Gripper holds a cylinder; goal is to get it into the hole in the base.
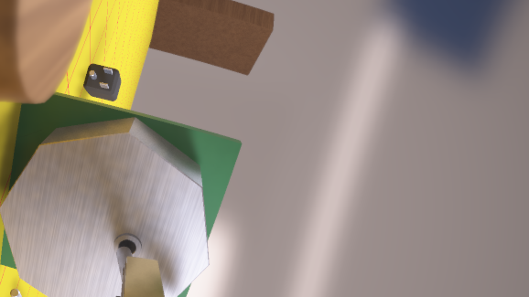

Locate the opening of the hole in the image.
(127, 247)

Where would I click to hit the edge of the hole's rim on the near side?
(128, 240)

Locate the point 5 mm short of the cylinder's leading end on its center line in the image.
(124, 256)

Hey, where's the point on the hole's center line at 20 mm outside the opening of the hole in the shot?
(121, 271)

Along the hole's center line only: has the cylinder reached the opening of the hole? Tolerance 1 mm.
yes

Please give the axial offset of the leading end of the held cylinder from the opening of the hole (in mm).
1

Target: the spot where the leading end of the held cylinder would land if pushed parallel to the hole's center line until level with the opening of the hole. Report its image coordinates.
(123, 251)

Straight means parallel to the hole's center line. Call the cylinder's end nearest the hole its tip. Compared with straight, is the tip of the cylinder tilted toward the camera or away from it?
The tip is tilted 11.6° away from the camera.

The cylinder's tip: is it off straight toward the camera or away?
Away, by 11.6°.

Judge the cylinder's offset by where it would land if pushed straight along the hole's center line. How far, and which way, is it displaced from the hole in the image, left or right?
1 mm left

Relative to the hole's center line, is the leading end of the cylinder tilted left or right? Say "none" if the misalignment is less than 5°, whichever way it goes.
left

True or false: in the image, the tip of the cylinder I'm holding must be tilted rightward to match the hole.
True

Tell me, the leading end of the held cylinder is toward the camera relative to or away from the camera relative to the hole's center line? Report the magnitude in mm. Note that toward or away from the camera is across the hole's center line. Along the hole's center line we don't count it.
3 mm away
